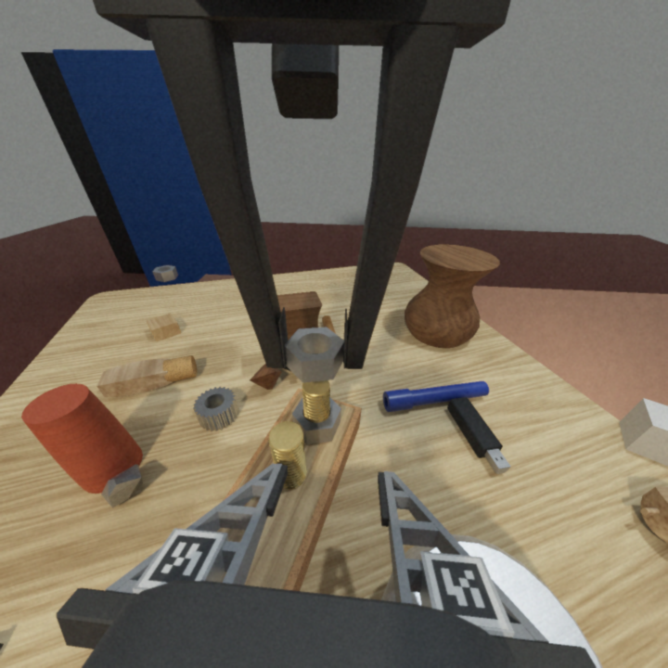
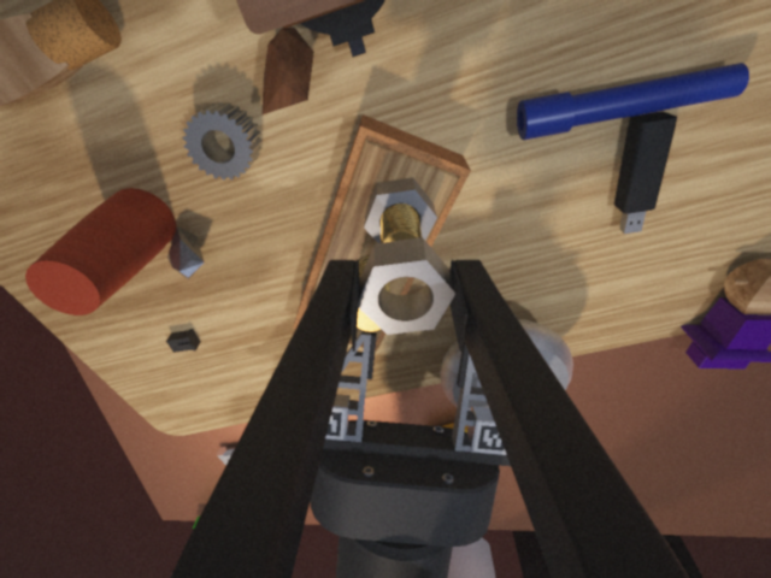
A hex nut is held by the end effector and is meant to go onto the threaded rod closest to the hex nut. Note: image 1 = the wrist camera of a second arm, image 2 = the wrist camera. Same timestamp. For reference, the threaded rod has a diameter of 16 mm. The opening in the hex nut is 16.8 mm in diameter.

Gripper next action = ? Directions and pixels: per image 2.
It's lined up and straight, so push it straight on.
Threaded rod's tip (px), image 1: [316, 384]
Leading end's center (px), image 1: [315, 363]
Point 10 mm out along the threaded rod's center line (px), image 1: [315, 371]
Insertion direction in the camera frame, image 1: [-0.02, 0.81, 0.58]
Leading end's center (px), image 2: [403, 274]
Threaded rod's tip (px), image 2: [402, 250]
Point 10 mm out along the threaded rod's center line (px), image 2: [403, 265]
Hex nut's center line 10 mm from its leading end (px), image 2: [405, 292]
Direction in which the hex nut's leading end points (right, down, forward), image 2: [0.00, -0.58, 0.81]
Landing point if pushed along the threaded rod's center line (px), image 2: [402, 250]
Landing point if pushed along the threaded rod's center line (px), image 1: [316, 384]
